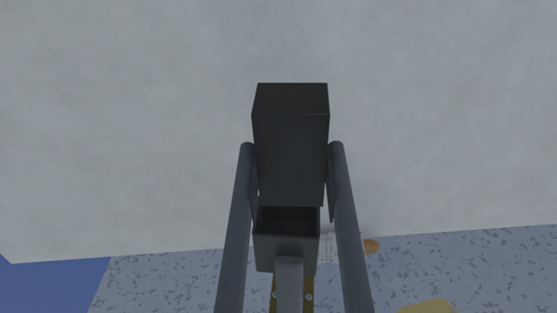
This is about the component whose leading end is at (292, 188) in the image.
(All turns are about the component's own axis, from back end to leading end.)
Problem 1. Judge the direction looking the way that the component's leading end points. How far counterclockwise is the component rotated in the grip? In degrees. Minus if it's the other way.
-2

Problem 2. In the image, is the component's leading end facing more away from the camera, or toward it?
Away

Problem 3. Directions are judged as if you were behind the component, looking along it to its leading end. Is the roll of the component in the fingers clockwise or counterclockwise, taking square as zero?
Clockwise
